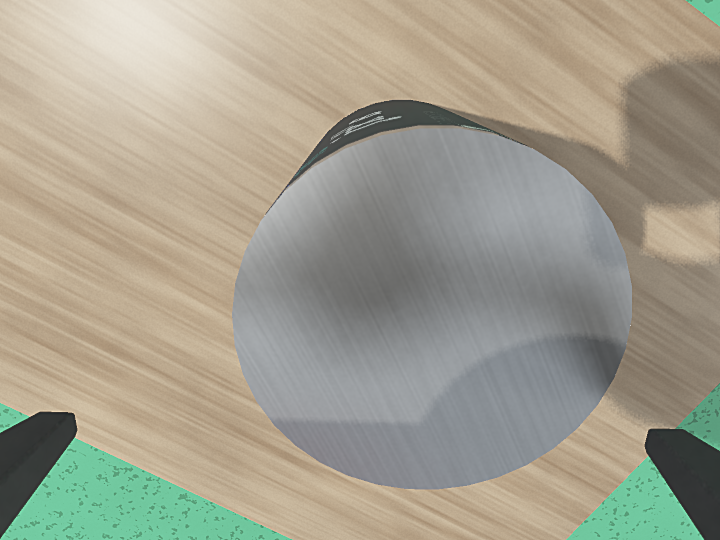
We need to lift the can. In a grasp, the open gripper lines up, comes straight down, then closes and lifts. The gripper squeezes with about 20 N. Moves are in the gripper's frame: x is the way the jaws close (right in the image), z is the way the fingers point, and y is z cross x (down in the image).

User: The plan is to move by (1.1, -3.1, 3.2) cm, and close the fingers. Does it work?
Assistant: Yes.

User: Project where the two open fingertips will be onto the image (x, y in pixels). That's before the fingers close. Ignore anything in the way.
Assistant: (175, 220) and (653, 232)

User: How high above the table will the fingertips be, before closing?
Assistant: 8.5 cm

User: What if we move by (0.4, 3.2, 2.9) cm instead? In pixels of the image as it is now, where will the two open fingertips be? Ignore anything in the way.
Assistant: (168, 460) and (579, 471)

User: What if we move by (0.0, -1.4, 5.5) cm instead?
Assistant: (170, 257) and (558, 267)
